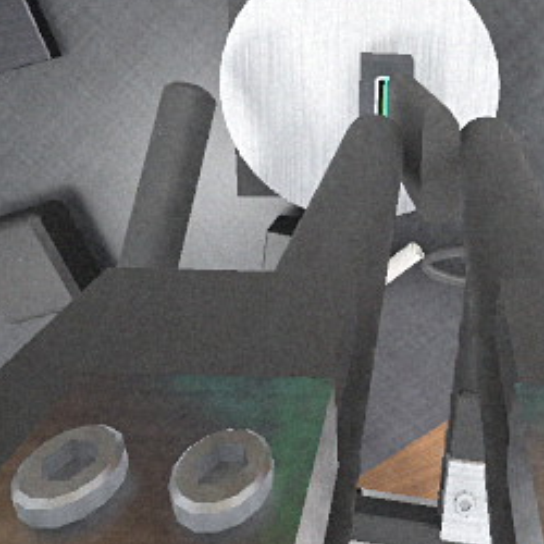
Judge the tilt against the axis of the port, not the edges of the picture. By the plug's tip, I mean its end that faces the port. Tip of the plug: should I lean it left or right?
Right.

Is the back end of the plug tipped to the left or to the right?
right

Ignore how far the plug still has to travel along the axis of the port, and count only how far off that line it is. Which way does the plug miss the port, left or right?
right

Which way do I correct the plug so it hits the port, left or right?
left

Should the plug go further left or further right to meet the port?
left

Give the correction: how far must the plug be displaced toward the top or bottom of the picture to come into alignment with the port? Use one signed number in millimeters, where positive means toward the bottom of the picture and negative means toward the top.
+4.5 mm

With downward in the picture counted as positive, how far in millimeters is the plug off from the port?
-4.5 mm
